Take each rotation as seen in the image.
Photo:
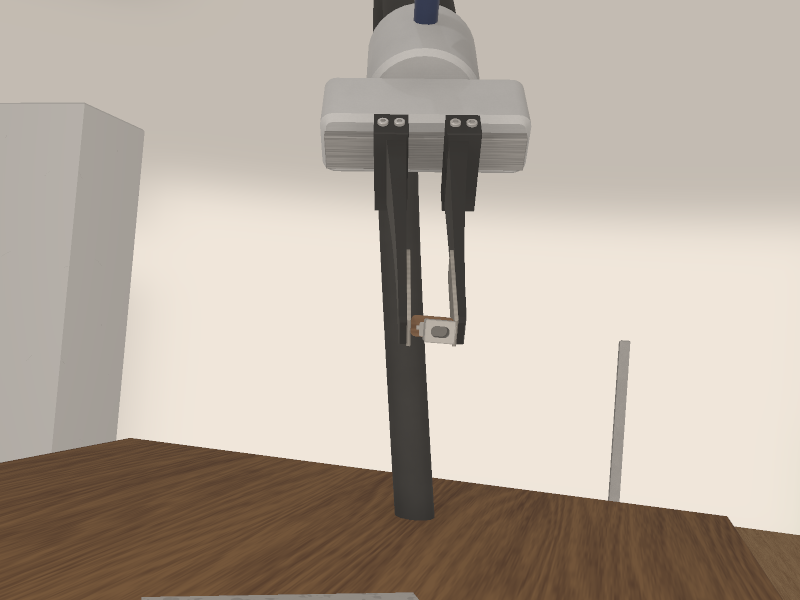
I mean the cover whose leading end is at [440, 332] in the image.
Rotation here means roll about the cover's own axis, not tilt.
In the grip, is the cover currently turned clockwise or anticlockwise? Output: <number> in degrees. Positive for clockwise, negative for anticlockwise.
+4.0
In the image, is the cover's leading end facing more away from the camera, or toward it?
Toward
